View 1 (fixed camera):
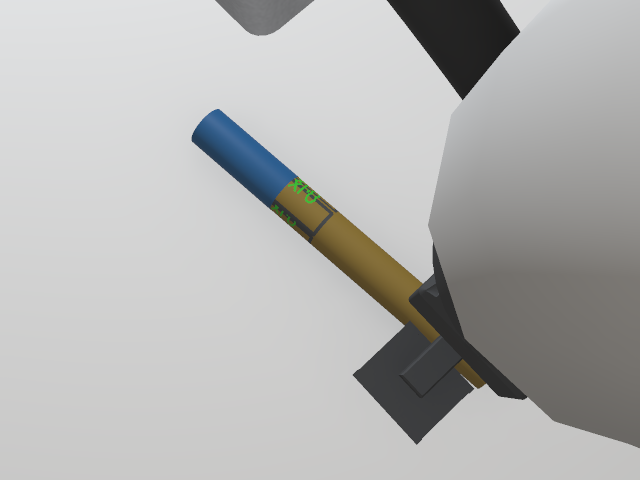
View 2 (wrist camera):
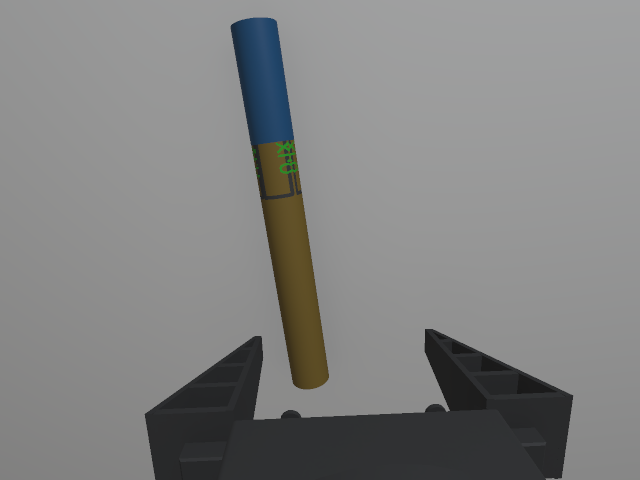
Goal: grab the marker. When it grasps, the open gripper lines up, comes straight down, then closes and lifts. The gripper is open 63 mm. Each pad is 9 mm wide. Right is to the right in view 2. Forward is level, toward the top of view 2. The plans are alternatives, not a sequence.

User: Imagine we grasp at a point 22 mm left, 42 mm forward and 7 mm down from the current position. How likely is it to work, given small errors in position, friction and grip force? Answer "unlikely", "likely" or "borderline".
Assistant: unlikely

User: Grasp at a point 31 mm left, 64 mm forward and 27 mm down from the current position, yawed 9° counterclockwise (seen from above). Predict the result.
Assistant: A finger hits the table on the way in.

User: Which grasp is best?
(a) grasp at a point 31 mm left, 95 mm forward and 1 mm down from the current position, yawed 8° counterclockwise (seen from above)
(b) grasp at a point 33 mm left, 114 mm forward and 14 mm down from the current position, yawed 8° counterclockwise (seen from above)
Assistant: (b)

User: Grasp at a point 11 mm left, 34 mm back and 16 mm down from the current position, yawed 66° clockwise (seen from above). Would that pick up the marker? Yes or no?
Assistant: No

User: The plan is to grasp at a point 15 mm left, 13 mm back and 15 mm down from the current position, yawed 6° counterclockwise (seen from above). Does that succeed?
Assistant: Yes

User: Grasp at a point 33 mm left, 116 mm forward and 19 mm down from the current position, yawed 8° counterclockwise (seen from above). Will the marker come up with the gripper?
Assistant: Yes

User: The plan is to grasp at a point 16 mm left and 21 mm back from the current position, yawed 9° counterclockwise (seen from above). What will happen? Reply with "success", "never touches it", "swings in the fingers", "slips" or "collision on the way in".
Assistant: never touches it

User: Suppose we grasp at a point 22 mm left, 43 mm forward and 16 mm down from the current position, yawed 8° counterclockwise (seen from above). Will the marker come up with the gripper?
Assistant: Yes

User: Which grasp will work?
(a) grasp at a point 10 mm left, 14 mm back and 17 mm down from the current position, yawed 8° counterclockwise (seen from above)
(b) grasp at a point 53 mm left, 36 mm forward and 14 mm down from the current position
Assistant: (a)
